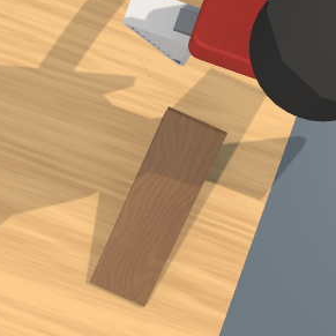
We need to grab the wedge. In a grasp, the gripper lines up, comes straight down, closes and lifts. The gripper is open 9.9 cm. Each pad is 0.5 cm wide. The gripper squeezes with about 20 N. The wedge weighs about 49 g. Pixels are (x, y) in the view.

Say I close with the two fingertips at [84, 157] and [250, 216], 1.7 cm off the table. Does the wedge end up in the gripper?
Yes
